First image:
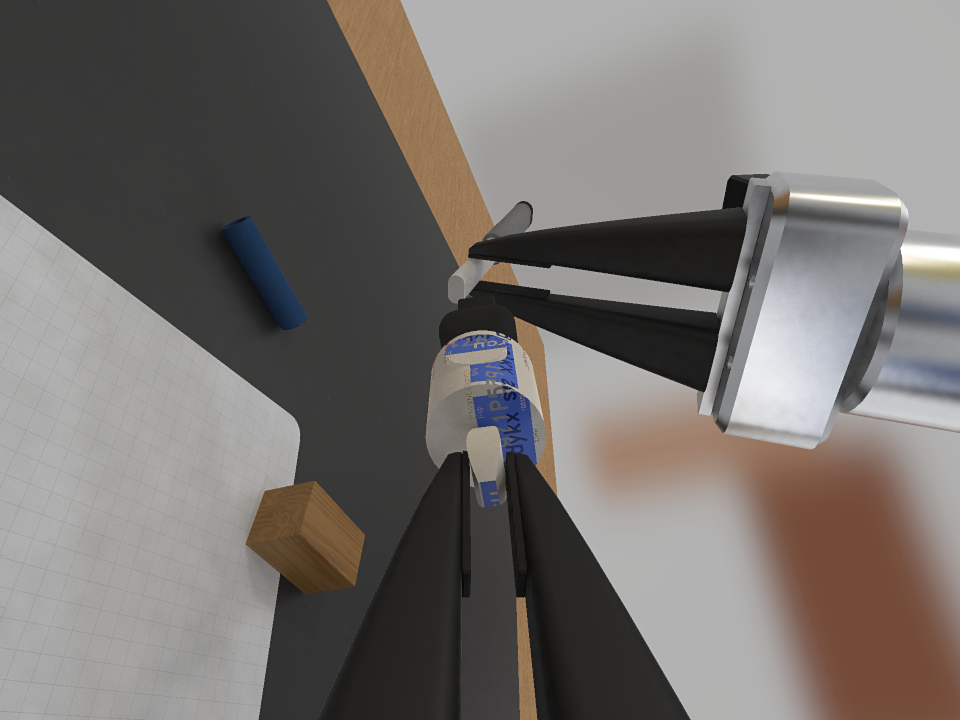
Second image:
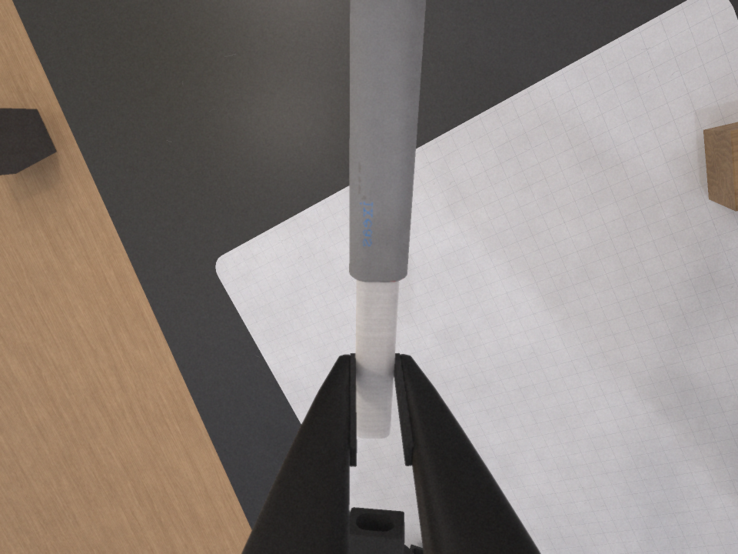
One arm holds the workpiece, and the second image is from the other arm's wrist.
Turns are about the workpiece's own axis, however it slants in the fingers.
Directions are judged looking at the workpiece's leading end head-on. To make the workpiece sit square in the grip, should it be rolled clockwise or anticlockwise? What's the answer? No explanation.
Anticlockwise
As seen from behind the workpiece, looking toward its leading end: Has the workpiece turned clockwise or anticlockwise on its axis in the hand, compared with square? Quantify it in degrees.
Anticlockwise, 10°
